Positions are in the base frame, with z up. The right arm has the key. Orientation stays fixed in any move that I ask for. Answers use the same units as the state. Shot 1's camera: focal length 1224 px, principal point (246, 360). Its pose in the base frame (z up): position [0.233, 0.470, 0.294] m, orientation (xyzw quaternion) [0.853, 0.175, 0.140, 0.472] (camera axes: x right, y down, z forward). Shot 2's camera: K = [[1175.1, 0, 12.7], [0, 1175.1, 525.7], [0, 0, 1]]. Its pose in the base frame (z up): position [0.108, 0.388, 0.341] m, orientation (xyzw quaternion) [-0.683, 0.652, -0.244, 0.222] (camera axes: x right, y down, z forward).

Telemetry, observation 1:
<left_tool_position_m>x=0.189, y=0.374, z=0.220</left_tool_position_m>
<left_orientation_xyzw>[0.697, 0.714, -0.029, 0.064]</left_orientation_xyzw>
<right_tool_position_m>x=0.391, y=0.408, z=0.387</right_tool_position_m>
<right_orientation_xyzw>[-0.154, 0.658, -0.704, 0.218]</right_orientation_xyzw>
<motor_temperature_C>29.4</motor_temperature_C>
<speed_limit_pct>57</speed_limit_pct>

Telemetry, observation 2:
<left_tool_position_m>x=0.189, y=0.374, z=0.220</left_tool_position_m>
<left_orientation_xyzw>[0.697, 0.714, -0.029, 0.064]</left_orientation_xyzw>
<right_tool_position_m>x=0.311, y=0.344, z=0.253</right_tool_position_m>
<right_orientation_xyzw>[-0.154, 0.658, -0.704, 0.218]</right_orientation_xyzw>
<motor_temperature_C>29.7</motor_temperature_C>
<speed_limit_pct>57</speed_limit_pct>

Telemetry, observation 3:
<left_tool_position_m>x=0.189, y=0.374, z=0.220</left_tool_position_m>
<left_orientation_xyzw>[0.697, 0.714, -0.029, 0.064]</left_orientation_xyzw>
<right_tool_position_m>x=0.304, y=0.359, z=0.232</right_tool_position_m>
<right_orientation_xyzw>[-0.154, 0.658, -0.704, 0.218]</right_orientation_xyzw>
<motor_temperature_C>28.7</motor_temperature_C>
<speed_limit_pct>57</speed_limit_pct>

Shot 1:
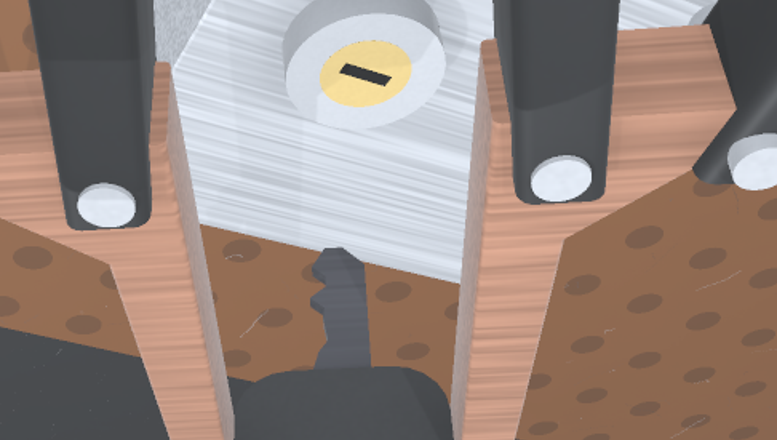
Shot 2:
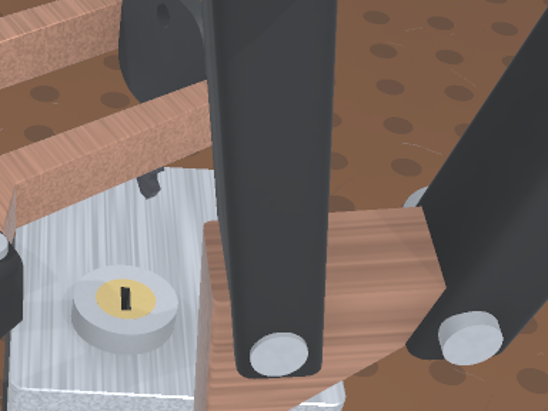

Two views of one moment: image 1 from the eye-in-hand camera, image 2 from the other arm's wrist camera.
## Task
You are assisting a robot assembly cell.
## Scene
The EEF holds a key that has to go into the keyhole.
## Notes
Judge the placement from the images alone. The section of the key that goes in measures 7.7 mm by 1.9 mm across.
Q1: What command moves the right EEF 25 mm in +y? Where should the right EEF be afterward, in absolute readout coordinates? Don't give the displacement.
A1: x=0.304, y=0.384, z=0.232
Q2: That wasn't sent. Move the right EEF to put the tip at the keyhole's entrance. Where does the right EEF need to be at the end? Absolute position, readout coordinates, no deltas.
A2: x=0.314, y=0.359, z=0.197
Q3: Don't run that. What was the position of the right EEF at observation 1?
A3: x=0.391, y=0.408, z=0.387
